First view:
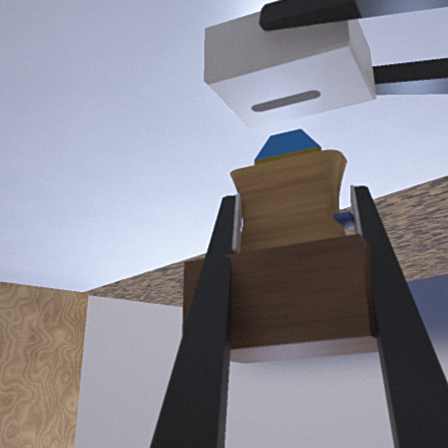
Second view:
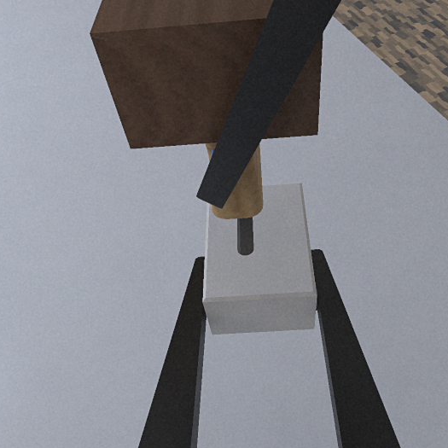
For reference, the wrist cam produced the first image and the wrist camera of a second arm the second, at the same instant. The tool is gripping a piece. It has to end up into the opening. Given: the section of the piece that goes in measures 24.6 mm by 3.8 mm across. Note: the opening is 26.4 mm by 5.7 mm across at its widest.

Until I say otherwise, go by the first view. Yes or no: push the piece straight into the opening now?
Yes. It's lined up and straight, so slide it straight in.
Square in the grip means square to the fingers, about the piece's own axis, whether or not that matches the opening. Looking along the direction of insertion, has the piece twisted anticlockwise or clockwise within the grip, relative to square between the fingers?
anticlockwise
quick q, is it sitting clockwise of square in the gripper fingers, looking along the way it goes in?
no
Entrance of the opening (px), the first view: (285, 101)
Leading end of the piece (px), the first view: (285, 133)
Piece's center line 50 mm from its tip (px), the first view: (293, 274)
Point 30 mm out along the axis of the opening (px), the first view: (289, 178)
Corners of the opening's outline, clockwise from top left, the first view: (248, 106), (317, 88), (322, 96), (255, 113)
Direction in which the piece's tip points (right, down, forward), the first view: [-0.05, -0.92, 0.40]
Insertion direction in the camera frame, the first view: [-0.05, -0.92, 0.40]
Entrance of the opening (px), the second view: (245, 225)
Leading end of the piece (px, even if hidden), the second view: (240, 200)
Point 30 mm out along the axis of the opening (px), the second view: (237, 162)
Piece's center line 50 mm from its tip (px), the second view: (223, 62)
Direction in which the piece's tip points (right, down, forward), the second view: [0.07, 0.61, 0.79]
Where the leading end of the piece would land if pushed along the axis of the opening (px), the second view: (243, 224)
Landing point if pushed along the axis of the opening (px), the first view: (284, 102)
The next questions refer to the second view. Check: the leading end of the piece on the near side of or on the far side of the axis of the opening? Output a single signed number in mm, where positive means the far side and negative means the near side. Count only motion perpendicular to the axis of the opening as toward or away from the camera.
0.6
